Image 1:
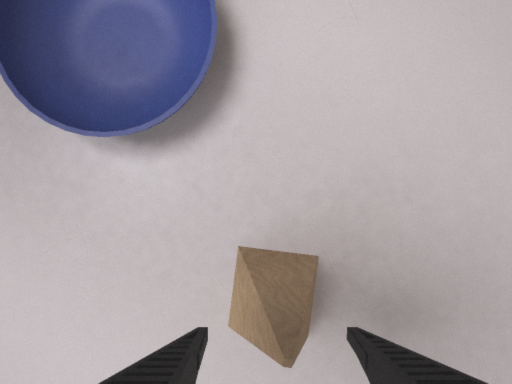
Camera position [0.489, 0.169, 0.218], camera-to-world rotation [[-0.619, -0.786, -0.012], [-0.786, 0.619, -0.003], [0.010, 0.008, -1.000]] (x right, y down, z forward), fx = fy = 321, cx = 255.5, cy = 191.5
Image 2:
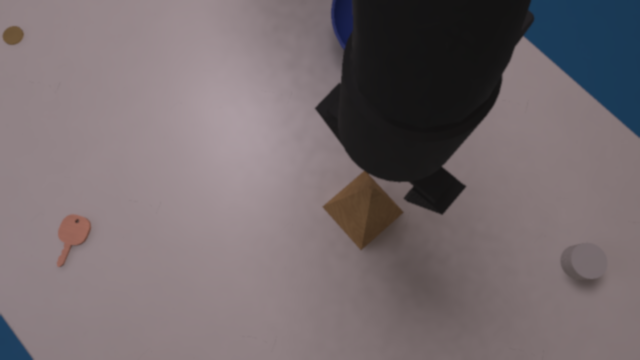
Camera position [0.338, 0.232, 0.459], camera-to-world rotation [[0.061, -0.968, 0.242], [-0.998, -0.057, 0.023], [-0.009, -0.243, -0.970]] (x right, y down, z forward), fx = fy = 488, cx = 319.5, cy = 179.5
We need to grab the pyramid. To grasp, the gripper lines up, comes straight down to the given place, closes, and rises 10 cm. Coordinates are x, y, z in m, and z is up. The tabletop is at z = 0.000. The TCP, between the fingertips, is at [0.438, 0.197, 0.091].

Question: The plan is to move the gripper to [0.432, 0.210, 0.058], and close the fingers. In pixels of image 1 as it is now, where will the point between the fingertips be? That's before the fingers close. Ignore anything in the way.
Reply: [258, 329]

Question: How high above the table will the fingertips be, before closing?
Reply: 0.058 m

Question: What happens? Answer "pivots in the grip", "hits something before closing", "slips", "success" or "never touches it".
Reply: success

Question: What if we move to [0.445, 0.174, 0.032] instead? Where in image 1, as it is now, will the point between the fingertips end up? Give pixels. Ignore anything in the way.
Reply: [294, 255]

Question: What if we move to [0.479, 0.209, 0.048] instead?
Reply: [205, 251]
